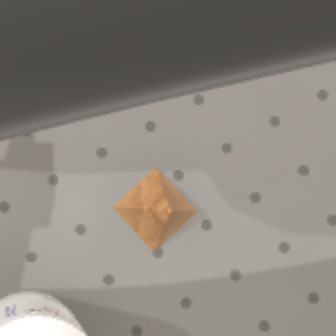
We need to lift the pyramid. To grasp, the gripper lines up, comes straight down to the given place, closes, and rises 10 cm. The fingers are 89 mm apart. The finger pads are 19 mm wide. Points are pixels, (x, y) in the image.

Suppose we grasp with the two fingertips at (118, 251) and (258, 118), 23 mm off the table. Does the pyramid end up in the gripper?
Yes.
